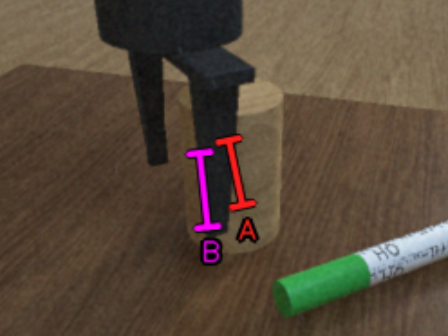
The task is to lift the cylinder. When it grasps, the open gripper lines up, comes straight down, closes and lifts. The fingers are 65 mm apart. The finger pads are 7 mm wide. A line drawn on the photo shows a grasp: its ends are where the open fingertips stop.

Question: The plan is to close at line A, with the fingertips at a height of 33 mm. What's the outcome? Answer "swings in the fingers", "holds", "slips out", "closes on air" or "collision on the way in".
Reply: holds
